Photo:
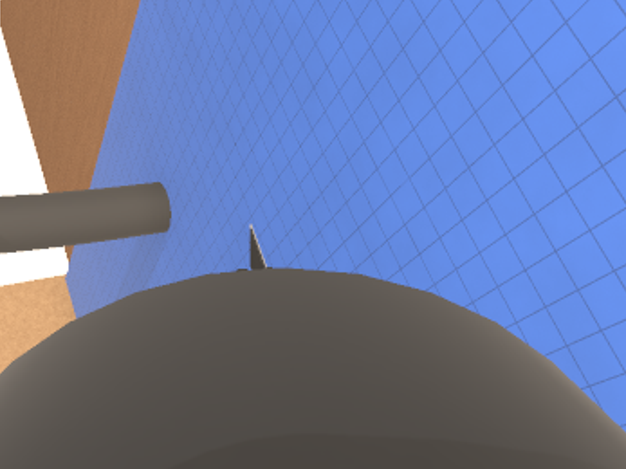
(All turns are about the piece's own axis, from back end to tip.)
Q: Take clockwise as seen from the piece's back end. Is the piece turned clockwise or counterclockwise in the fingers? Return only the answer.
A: Counterclockwise
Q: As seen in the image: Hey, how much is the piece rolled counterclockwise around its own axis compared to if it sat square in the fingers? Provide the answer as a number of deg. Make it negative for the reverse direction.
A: 19.0
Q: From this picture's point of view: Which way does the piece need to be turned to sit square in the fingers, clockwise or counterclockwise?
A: Clockwise
